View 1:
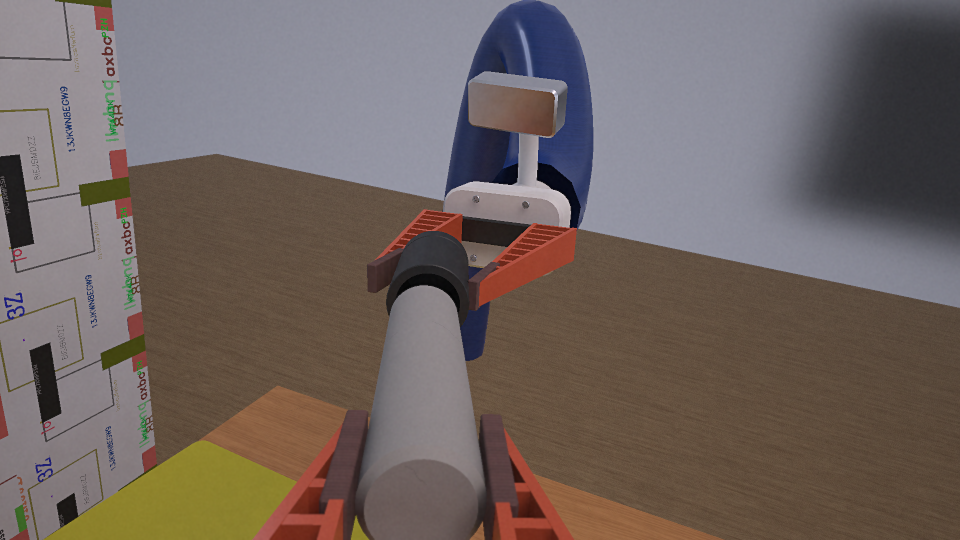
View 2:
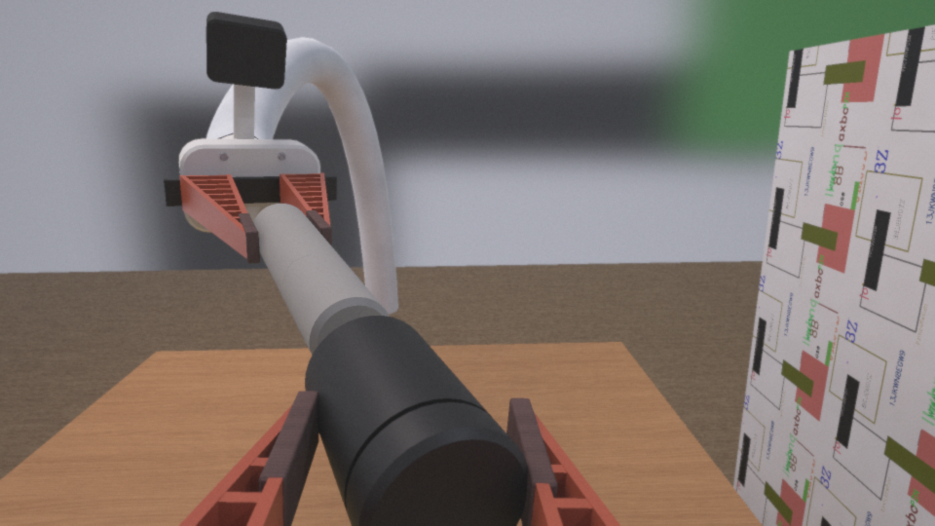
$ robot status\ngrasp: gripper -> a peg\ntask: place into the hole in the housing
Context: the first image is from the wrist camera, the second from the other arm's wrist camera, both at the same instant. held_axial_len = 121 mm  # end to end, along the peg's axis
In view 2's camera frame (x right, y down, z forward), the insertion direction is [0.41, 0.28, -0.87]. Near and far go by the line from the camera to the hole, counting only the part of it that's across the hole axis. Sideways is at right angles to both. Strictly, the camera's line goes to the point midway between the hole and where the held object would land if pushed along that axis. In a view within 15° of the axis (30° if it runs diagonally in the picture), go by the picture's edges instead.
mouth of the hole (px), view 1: (427, 304)
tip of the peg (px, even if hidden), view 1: (424, 316)
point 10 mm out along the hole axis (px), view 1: (426, 312)
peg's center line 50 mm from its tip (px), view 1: (423, 366)
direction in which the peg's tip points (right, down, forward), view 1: [-0.09, -0.24, 0.97]
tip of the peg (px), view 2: (353, 338)
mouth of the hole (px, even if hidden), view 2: (369, 374)
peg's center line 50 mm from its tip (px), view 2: (315, 281)
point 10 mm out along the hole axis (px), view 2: (360, 359)
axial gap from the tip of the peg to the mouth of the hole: 20.0 mm
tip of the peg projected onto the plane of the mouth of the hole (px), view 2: (370, 366)
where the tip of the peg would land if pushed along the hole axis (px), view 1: (427, 298)

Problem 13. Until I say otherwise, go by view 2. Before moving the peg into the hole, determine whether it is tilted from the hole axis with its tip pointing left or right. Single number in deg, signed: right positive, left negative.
1

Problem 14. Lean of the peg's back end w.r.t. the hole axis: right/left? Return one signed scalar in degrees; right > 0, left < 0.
-1

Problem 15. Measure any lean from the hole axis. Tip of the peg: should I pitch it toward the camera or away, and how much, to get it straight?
Toward, 5°

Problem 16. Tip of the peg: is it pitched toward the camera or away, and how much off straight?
Away, 5°

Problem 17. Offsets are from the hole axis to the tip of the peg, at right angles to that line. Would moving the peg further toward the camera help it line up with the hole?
No
